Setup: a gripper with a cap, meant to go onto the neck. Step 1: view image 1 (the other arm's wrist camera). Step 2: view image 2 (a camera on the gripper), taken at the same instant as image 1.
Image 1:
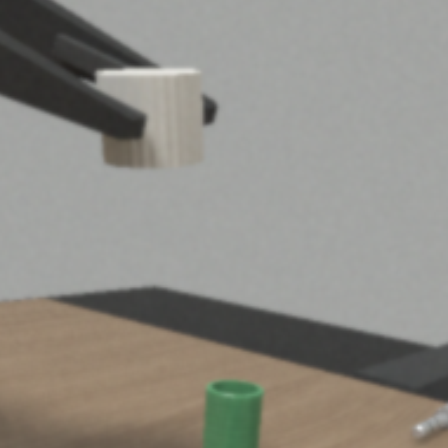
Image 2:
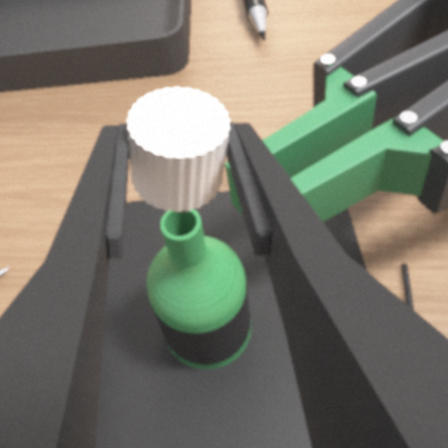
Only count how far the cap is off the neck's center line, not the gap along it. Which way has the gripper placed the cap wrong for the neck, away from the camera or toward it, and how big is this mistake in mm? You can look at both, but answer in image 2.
Toward the camera, 18.1 mm.

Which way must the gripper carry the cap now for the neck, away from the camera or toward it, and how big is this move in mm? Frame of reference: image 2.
Away from the camera, 18.1 mm.

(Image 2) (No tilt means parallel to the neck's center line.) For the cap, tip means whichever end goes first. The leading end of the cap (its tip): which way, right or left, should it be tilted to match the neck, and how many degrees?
Right, 10°

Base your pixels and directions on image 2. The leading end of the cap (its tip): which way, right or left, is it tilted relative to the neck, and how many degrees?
Left, 10°

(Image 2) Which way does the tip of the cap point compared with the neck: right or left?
Left

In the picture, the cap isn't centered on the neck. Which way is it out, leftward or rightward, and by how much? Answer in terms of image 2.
Rightward, 1.9 mm
